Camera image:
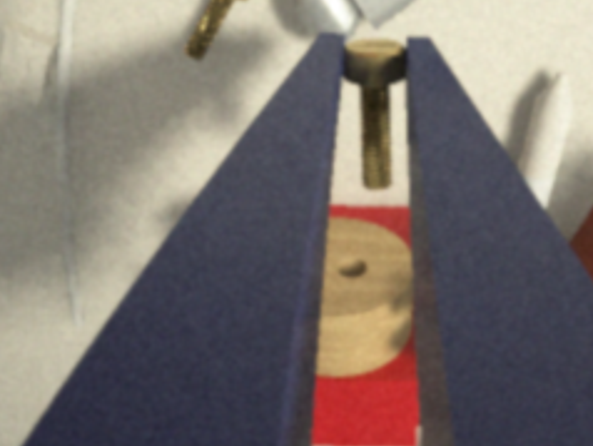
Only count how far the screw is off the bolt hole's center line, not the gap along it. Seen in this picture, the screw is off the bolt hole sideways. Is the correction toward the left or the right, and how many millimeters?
Toward the left, 5 mm

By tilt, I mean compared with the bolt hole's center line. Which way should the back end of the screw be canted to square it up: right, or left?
It should be canted right.

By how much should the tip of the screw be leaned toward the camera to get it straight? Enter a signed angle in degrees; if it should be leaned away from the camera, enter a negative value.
-7°

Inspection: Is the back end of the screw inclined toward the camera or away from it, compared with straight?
The back end is inclined 7° away from the camera.

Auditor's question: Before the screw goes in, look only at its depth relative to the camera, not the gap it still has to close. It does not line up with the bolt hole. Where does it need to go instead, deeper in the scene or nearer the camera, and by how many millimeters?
Deeper in the scene, 9 mm

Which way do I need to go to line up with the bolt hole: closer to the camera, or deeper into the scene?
Deeper into the scene.

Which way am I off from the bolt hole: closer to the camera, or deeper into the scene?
Closer to the camera.
